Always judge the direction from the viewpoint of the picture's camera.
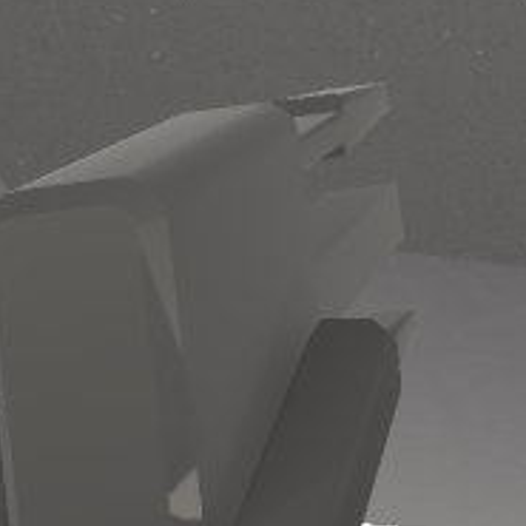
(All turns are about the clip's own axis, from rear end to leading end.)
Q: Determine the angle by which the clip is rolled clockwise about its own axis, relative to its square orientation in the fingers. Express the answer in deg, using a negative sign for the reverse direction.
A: -8
